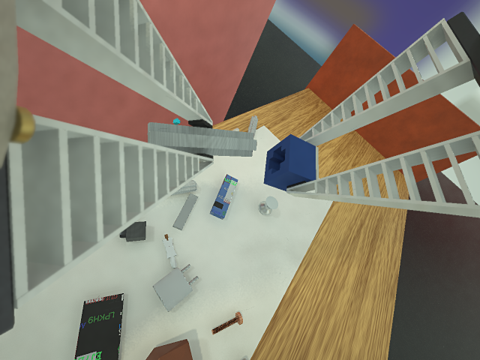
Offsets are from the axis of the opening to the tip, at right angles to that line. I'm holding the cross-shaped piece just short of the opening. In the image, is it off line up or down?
up
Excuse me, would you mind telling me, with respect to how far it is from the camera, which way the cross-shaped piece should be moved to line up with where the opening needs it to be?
Nearer the camera
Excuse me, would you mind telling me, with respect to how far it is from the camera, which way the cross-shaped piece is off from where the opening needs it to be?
Too far from the camera
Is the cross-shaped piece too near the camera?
No
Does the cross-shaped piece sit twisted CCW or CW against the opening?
It sits twisted 28° CW.
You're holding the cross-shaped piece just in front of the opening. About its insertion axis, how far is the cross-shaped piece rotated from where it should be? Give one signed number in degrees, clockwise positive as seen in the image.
+28°
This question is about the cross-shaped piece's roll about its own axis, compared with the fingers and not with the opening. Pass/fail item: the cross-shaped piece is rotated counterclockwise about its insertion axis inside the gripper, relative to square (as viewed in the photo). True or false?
False
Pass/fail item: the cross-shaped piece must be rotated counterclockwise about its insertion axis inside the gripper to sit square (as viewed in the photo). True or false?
True
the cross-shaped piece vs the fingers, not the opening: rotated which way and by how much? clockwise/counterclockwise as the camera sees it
clockwise, 11°
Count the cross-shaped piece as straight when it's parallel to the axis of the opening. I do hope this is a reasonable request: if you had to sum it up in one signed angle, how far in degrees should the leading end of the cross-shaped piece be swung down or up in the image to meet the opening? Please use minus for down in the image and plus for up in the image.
-16°
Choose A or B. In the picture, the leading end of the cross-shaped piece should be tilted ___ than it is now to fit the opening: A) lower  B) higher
A
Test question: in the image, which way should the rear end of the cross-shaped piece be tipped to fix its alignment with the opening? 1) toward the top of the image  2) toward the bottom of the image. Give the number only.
1
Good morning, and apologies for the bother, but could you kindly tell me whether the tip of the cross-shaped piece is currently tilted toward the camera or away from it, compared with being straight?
Away
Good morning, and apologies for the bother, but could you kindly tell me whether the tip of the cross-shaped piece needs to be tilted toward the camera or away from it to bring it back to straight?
Toward
